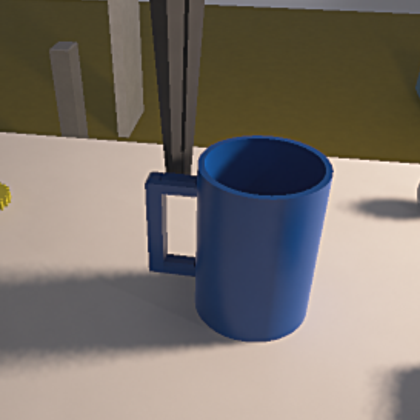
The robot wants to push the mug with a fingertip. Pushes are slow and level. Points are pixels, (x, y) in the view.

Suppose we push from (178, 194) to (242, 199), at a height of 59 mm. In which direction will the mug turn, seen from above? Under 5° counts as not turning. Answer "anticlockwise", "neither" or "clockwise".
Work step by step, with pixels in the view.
In the view, it goes mostly right.
The center of mass is at (244, 246). Projected to the push's height, it's at (246, 220).
The push's line passes above the center of mass.
Pushing right, above the center of mass, turns it clockwise.
Answer: clockwise
